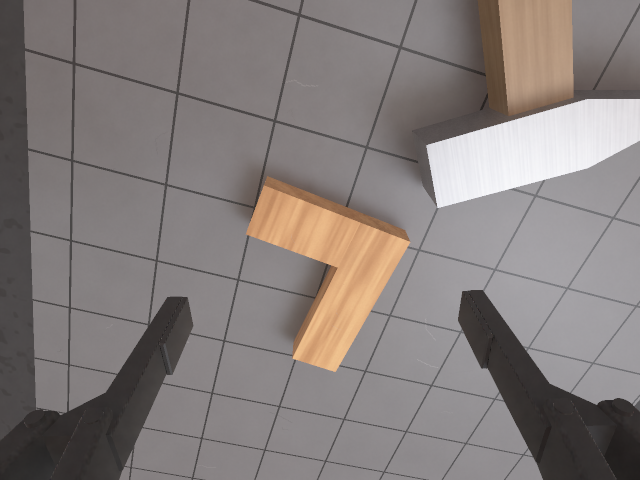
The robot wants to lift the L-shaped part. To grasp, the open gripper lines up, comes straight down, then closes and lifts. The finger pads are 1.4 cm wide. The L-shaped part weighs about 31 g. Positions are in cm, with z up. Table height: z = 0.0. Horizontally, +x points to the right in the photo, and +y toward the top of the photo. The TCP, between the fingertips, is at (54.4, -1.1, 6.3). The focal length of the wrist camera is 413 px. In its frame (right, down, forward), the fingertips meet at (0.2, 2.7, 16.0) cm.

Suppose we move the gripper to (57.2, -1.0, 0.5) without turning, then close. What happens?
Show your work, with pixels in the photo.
Open fingertips: (275, 241) and (479, 236)
Their height above the table: 0.5 cm
Way in: a finger hits the L-shaped part at (272, 237).
Answer: A finger hits the L-shaped part on the way in.
